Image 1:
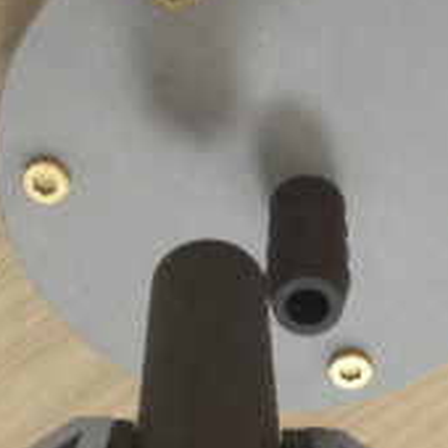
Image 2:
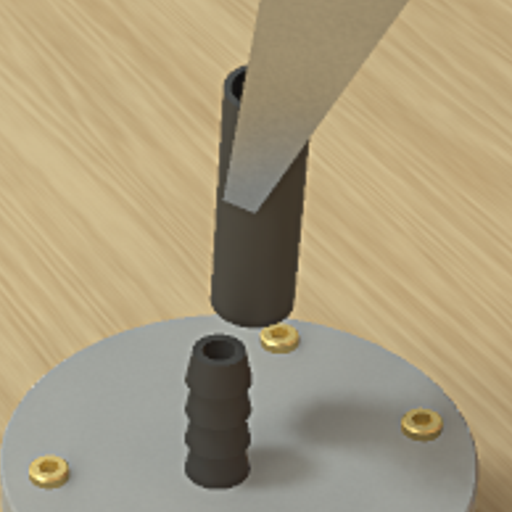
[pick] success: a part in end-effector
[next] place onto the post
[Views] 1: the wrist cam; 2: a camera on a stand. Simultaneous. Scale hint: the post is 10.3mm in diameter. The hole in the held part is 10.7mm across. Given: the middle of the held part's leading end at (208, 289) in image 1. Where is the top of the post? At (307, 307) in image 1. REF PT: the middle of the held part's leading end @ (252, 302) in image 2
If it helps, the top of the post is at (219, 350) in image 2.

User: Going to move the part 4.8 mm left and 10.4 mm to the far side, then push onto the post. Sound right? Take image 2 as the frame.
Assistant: Not yet. That move goes the wrong way. Swing the part's back end 2 degrees left and 5 degrees to the far side, pivoting on its leading end. Shift the part 4.8 mm left and 10.4 mm to the near side. Then guide it straight on.
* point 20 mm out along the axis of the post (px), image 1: (307, 420)
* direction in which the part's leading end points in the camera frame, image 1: [-0.01, -0.54, 0.84]
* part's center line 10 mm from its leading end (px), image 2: (256, 252)
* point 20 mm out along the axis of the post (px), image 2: (221, 241)
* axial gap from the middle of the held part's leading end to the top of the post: 1.5 mm
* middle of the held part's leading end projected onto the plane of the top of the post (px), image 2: (252, 309)
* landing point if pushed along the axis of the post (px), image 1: (209, 282)
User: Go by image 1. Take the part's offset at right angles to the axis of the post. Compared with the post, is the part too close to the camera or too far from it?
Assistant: Too close
